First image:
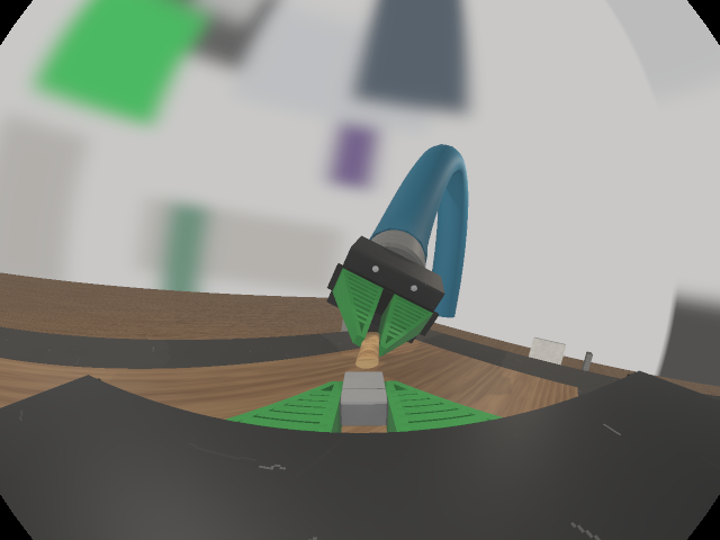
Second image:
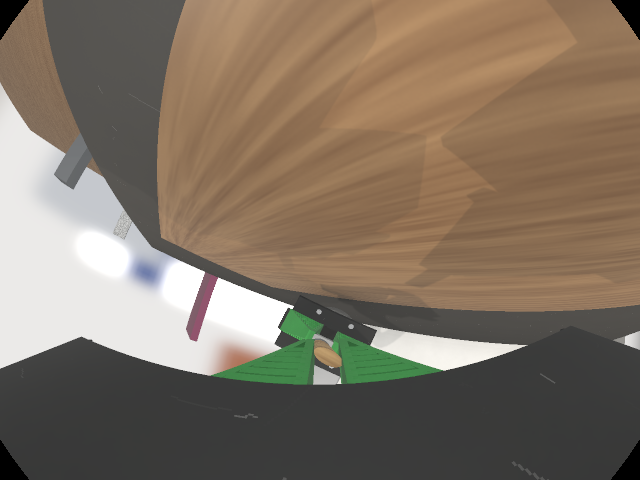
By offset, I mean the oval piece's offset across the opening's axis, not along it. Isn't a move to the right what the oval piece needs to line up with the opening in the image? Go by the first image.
No

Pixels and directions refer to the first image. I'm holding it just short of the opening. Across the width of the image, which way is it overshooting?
To the right.

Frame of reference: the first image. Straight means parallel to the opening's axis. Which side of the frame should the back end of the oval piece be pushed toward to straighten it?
Left

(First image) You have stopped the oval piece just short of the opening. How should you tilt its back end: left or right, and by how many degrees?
Left, 4°

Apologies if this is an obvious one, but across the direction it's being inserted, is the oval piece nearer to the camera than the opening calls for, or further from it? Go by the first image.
further
